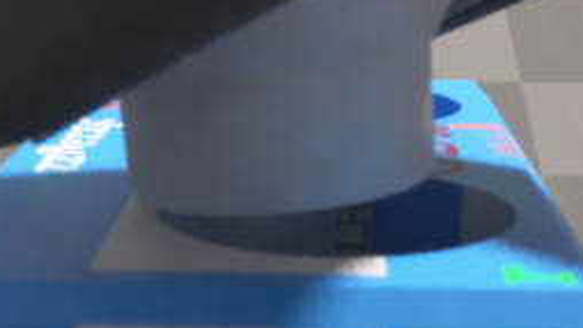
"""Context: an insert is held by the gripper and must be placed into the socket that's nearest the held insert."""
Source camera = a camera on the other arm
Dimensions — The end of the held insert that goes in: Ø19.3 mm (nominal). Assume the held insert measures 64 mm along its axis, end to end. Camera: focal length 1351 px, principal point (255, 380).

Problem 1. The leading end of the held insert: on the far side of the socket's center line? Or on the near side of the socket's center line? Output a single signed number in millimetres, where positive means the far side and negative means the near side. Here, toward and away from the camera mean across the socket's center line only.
+2.7
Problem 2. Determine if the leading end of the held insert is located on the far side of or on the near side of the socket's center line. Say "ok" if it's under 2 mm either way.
Far side
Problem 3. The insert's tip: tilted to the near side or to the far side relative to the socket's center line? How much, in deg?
1.6° to the near side
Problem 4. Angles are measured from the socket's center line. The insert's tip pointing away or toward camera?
toward
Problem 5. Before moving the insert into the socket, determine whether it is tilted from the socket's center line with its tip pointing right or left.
Right
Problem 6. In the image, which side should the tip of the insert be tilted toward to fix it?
Left
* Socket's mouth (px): (336, 208)
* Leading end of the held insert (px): (282, 181)
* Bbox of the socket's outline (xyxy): [156, 169, 517, 258]
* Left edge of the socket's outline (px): (158, 206)
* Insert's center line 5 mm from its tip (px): (276, 101)
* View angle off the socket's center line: 75.9°
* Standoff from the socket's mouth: 1.0 mm
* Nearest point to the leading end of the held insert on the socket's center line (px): (336, 192)
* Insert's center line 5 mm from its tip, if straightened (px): (283, 101)
